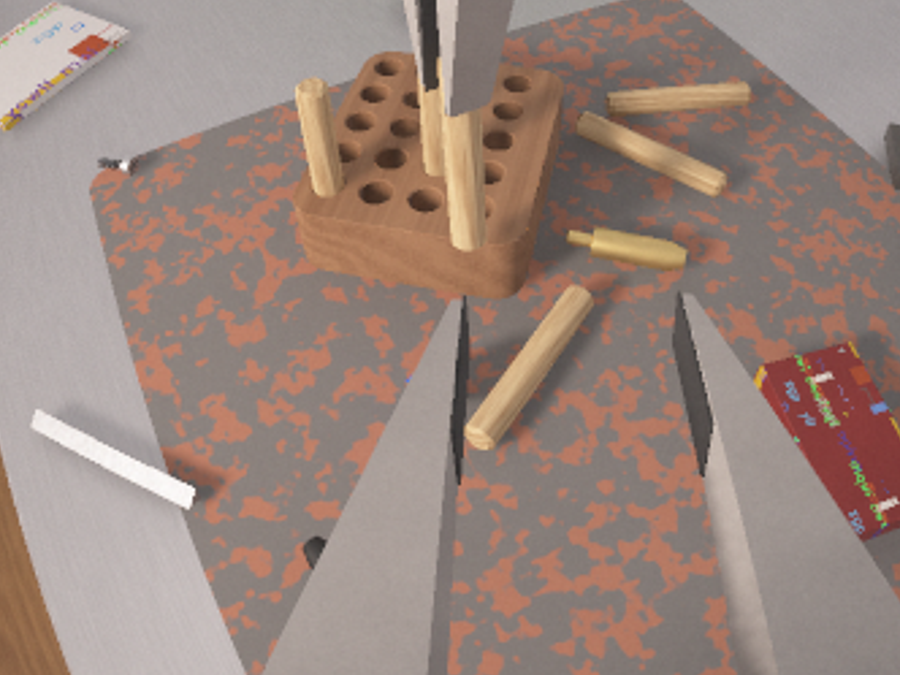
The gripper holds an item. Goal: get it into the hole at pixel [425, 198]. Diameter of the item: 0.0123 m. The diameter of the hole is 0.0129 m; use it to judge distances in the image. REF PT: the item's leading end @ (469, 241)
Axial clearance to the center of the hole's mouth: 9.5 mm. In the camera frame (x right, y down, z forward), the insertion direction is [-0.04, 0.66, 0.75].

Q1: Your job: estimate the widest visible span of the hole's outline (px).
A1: 33 px
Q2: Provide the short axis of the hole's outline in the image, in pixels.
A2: 23 px
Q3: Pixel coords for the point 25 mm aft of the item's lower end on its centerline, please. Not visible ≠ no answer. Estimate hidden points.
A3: (465, 186)
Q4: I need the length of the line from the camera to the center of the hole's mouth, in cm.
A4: 32.1 cm
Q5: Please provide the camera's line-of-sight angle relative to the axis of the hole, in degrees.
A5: 45°
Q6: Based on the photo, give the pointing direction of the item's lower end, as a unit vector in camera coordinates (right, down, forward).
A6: [0.00, 0.70, 0.71]
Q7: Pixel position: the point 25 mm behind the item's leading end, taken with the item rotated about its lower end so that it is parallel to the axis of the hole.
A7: (467, 190)
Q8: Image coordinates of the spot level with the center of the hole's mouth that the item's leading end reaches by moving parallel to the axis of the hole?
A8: (469, 259)
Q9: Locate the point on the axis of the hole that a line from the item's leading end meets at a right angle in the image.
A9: (424, 180)
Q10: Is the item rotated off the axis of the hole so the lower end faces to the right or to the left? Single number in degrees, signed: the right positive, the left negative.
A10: +1
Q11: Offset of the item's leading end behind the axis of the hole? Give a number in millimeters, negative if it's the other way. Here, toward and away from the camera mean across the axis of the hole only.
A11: -31.9
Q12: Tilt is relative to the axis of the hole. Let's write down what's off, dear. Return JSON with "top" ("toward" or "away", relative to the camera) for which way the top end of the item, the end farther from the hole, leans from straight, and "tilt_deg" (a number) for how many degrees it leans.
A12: {"top": "away", "tilt_deg": 4}
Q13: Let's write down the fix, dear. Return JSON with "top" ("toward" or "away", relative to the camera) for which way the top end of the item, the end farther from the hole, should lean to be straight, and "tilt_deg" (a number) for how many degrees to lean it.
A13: {"top": "toward", "tilt_deg": 4}
